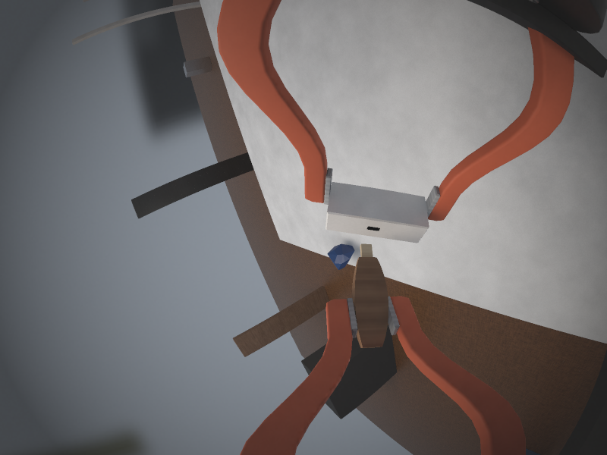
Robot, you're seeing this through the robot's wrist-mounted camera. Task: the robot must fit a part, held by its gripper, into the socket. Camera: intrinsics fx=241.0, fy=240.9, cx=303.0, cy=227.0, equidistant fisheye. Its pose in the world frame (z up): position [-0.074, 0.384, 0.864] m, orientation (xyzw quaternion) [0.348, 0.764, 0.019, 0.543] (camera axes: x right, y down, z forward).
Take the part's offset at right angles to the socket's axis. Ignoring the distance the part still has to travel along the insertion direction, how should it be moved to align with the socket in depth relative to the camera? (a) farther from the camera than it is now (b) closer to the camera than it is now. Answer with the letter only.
b
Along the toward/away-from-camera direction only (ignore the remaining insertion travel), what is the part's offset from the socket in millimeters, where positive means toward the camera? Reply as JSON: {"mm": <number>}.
{"mm": -9.5}
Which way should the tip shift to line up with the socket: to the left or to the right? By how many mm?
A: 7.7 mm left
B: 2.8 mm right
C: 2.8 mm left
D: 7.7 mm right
B
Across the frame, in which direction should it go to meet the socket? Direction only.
right
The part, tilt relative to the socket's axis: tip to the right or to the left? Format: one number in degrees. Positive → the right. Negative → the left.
-8
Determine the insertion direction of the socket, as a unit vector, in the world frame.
[0.00, -0.71, -0.71]
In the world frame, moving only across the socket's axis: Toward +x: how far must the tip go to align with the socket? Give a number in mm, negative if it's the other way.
-9.8
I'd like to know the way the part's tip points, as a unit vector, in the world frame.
[-0.01, -0.81, -0.59]
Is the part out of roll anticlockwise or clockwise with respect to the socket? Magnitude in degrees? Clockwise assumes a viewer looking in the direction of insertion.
Can't tell exactly from this view: somewhere between 30° clockwise and 3° anticlockwise. A closer look or another angle would help.
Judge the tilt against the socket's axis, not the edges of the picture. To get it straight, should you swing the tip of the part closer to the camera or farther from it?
farther
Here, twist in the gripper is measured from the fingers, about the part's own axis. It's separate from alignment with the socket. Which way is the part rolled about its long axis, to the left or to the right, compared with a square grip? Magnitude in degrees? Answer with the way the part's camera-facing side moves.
Can't tell exactly from this view: somewhere between 22° left and 12° right. A closer look or another angle would help.
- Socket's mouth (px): (373, 228)
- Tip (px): (365, 245)
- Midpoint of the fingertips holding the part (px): (367, 301)
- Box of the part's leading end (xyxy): [359, 243, 371, 246]
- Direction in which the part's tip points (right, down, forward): [0.04, -0.86, 0.51]
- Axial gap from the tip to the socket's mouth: 1.9 mm
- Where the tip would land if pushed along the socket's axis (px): (366, 241)
